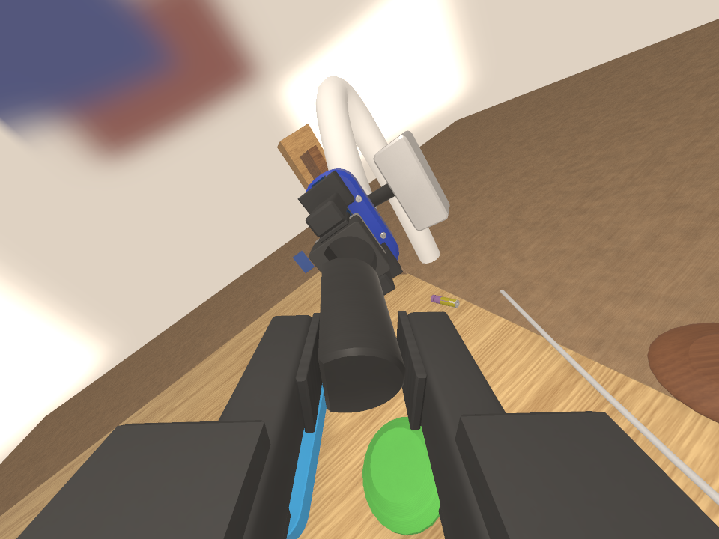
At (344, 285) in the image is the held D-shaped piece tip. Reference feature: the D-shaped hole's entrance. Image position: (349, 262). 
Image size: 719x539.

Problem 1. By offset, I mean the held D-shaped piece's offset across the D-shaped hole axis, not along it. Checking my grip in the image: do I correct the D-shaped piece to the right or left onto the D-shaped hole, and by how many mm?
Right, 1 mm

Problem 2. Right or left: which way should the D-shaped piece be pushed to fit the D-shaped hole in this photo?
It should be pushed to the right.

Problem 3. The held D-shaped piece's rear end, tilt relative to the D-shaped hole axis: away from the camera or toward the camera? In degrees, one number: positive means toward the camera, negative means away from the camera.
-9.0

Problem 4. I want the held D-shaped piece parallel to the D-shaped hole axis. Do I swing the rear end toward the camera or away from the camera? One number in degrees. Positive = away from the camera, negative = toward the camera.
-9.0

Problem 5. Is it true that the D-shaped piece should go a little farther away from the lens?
Yes

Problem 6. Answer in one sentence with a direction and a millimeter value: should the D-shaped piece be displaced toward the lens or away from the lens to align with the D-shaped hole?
It should be displaced 3 mm away from the lens.

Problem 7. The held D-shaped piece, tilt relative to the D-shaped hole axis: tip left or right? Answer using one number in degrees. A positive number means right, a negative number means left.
-6.5

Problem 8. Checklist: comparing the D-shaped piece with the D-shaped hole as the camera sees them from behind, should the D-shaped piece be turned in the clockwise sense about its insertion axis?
No

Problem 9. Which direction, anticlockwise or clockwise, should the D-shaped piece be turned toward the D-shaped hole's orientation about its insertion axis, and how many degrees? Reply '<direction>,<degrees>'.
anticlockwise,33.7

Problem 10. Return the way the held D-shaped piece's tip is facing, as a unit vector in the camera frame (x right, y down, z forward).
[-0.11, -0.55, 0.83]

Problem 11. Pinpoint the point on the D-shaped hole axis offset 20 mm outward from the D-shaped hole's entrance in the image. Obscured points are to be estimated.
(348, 279)

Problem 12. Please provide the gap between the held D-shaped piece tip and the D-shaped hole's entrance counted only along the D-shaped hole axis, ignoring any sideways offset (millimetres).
32 mm

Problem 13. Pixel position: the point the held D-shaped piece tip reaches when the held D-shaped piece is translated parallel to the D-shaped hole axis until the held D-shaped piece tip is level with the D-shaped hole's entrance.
(347, 257)

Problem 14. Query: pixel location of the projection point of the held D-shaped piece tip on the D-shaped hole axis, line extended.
(347, 291)
